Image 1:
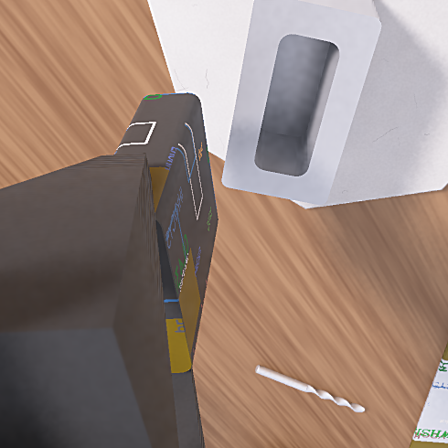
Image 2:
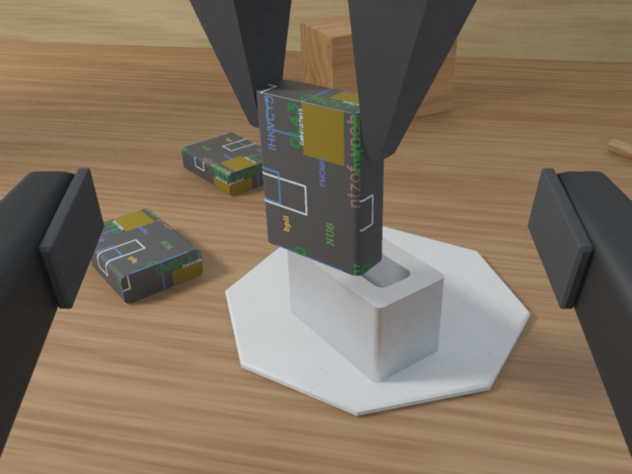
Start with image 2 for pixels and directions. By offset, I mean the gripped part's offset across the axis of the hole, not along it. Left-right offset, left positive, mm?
11.5 mm
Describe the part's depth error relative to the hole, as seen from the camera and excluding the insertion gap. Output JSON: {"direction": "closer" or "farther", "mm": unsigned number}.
{"direction": "closer", "mm": 22.0}
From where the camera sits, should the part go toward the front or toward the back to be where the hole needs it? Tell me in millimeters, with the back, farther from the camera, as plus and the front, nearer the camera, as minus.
+22.0 mm
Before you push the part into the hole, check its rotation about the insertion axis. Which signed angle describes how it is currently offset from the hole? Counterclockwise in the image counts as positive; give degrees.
+15.7°
